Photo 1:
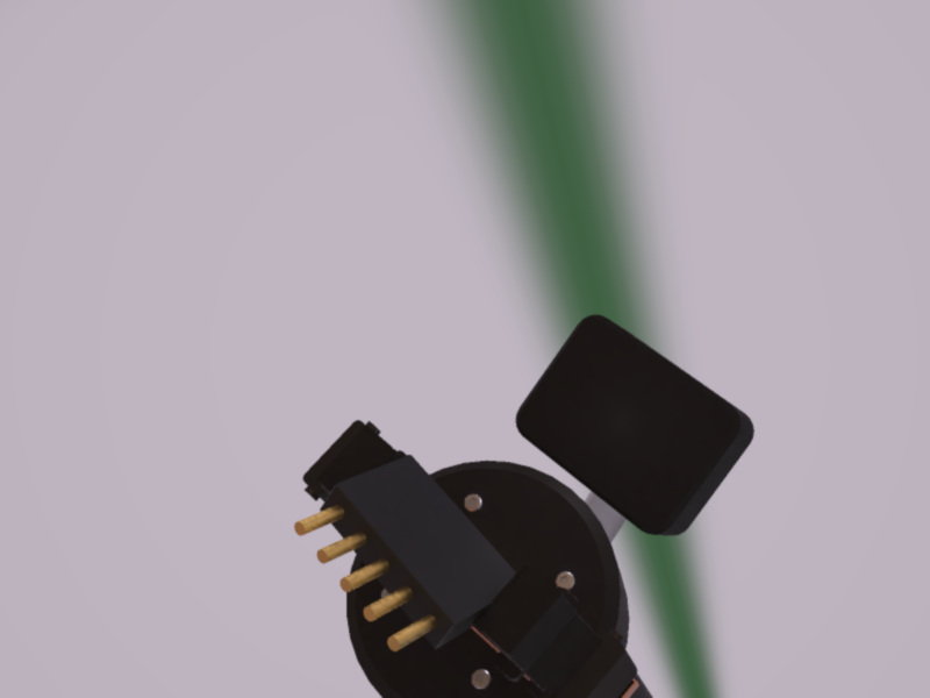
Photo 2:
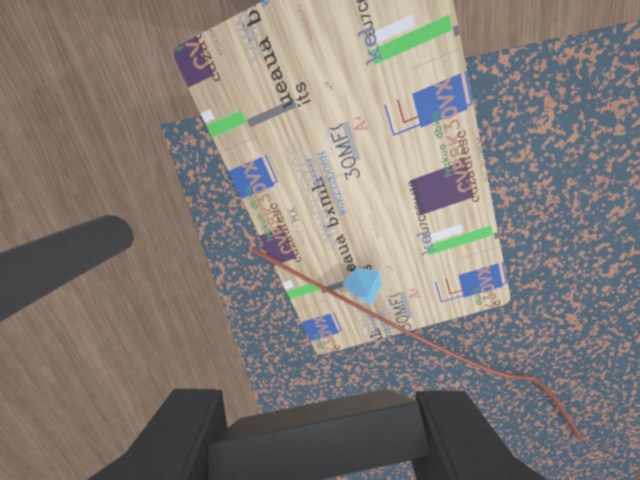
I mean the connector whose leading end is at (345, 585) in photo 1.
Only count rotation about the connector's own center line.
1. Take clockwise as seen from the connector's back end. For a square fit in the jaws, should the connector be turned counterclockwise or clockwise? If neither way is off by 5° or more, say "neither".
clockwise
